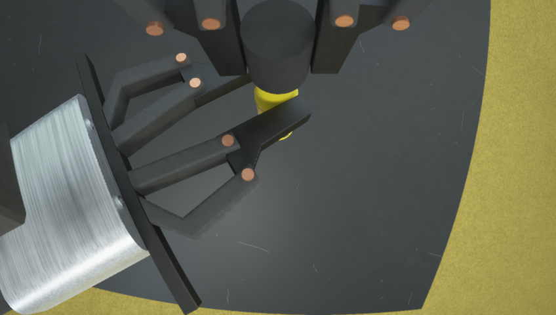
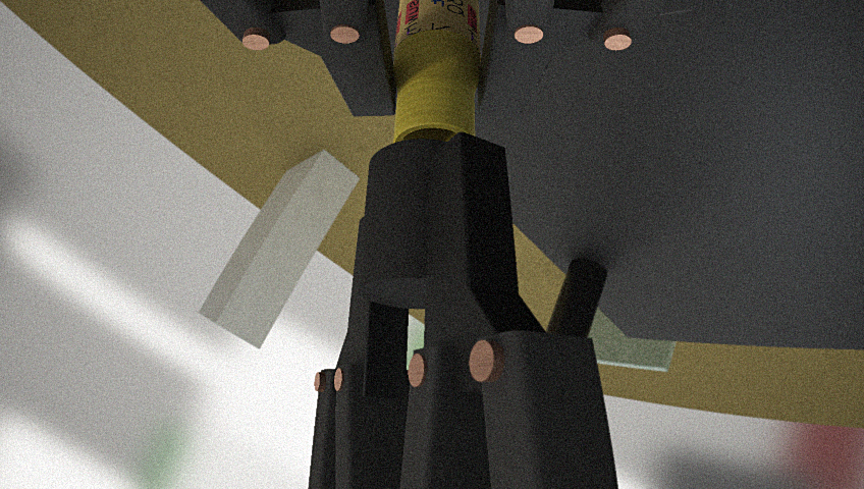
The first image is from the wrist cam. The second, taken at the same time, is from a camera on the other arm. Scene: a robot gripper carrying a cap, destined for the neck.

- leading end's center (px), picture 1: (278, 67)
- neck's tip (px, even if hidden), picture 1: (275, 70)
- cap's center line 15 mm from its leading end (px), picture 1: (278, 46)
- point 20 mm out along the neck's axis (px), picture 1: (273, 43)
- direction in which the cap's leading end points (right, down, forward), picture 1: [0.00, 0.20, 0.98]
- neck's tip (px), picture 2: (434, 146)
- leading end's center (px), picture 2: (425, 168)
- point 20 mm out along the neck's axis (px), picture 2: (431, 239)
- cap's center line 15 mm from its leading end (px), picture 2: (422, 239)
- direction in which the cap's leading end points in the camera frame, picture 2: [0.03, -0.94, 0.35]
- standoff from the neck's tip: 5 mm
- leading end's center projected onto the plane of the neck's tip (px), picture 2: (426, 148)
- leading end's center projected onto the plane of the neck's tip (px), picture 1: (278, 72)
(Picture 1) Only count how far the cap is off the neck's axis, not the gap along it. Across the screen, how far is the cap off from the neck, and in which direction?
1 mm to the right
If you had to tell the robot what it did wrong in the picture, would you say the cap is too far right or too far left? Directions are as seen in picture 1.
I'd say it's too far right.
